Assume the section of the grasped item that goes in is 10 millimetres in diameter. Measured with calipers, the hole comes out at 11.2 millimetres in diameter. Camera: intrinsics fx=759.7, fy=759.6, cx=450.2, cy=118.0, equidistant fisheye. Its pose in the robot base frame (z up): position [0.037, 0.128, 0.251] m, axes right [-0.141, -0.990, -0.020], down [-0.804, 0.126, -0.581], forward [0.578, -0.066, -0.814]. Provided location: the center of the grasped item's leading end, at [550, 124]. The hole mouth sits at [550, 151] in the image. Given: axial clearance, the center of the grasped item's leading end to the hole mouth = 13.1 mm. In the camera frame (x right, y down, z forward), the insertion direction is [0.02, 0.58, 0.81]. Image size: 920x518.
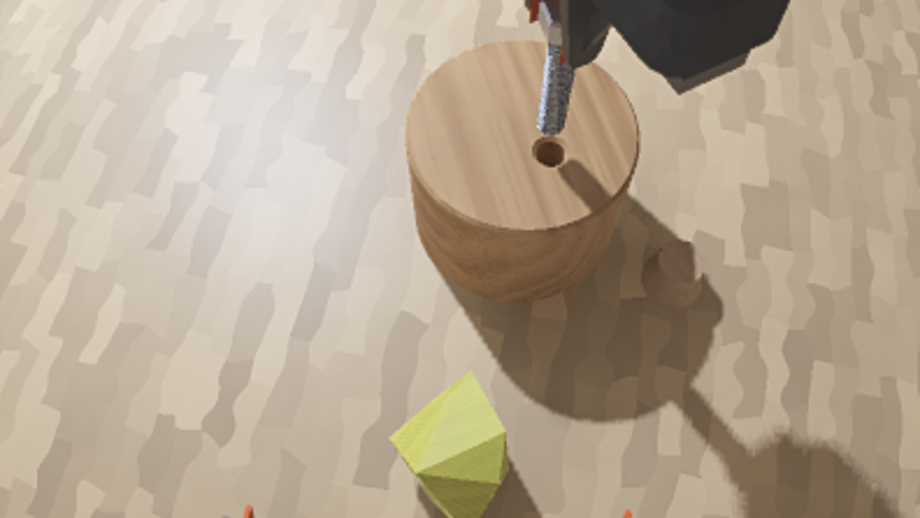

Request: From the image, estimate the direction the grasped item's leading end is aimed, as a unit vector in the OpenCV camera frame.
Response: [0.02, 0.53, 0.85]

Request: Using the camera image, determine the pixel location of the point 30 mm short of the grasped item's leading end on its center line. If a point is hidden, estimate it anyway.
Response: [559, 76]

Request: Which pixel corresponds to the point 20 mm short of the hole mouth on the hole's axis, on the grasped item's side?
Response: [556, 120]

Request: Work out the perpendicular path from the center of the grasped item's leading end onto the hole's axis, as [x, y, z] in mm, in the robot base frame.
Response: [-3.0, -0.6, 0.0]

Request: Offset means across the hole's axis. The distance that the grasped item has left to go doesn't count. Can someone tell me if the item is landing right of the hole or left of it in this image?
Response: It's landing left of it.

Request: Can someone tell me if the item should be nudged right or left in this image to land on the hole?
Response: It should be nudged right.

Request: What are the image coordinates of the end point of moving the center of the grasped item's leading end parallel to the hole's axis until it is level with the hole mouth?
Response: [547, 145]

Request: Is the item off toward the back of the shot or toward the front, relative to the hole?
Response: Toward the back

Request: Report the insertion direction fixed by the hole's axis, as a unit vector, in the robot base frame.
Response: [0.00, 0.00, -1.00]

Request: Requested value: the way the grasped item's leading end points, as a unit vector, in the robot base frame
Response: [0.06, -0.01, -1.00]

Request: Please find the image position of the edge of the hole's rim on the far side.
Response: [552, 139]

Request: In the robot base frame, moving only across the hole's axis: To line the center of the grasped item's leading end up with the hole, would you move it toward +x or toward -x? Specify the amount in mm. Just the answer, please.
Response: -x, 3 mm

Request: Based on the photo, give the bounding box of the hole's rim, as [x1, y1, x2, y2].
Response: [535, 139, 565, 164]
